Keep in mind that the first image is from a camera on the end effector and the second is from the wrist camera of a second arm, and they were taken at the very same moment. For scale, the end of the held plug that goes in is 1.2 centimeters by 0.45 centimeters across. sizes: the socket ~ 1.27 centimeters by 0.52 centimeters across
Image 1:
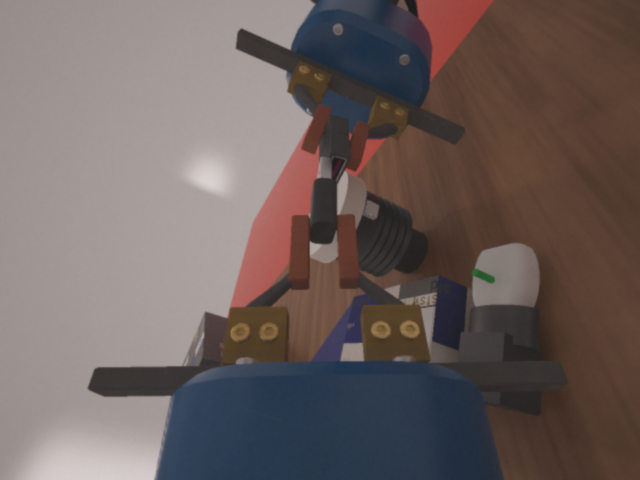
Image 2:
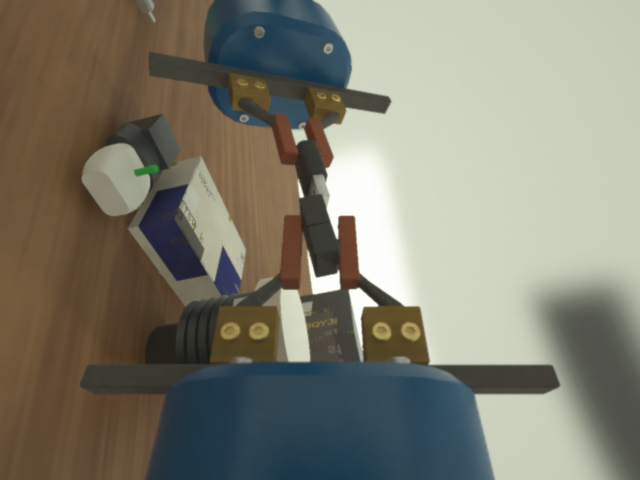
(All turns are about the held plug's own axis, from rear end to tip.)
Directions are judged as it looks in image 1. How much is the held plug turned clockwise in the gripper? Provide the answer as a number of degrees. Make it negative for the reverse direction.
8

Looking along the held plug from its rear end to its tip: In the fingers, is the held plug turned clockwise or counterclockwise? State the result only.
Clockwise
